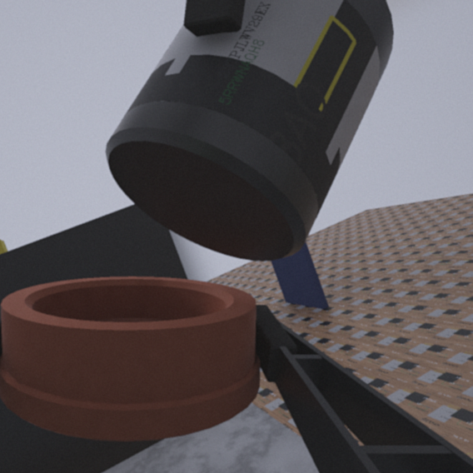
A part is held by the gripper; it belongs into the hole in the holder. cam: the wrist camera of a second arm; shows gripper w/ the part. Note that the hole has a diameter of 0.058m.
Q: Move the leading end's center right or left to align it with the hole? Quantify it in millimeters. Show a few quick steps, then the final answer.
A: Leading end at [194, 209], hole at [129, 294]
Gap along the axis ≈ 25.8 mm
Pushed straight in, it lands at [193, 305]
Its miss has a component of 63.1 px right
Scale that way ≈ 3.47 px/mm
Offset = 63.1 / 3.47 = 18.2 mm
So: Left, 18.2 mm

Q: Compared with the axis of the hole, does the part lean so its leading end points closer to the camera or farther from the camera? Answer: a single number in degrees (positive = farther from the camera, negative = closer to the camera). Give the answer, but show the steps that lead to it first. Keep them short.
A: If it were straight, the part would be seen about 91° from end-on
It's seen about 112° from end-on
Its back end leans 112 - 91 = 21° farther from the camera, so its leading end points closer to the camera
So: -21

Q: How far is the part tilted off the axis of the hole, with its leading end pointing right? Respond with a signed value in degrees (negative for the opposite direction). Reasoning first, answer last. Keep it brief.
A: Leading end at [194, 209]
50 mm back along its center line: [271, 69]
If it were straight, that would be at [196, 11]
The difference has a component of 86.8 px right
At about 3.69 px/mm, that's 86.8 / 3.69 = 23.5 mm
Its back end leans asin(23.5 / 50) = 28° that way, so its leading end points left
So: -28

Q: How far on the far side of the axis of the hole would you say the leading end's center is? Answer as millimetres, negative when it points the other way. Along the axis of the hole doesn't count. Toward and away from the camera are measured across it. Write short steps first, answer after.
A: Leading end at [194, 209], hole at [129, 294]
Gap along the axis ≈ 25.8 mm
Pushed straight in, it lands at [193, 305]
Its miss has a component of 9.5 px closer to the camera
Scale that way ≈ 0.73 px/mm
Offset = 9.5 / 0.73 = 13.0 mm
So: -13.0
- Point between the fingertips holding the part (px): [262, 74]
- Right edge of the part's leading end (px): [287, 254]
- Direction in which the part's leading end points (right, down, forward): [-0.49, 0.84, -0.23]
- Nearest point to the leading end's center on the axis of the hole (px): [129, 210]
